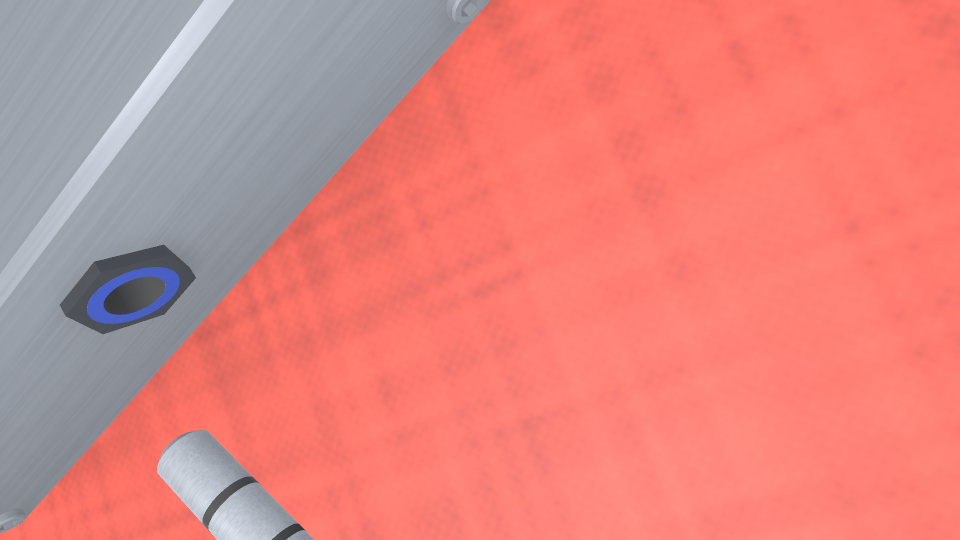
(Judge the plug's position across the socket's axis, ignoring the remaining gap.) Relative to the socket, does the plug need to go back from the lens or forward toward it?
Forward toward the lens, 4 mm.
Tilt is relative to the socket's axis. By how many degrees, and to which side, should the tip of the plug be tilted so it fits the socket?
11° to the right
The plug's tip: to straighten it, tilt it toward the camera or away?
Toward, by 11°.
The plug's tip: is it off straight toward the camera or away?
Away, by 11°.
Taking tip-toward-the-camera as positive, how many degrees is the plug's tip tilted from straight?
-11 degrees
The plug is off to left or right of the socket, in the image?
Left
